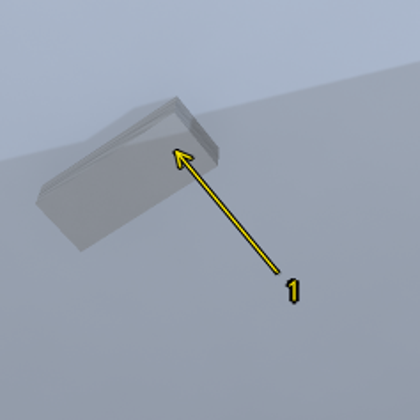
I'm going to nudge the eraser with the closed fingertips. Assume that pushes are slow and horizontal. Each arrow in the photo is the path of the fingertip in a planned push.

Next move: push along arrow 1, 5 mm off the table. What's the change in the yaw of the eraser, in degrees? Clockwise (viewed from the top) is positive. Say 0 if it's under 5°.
-24
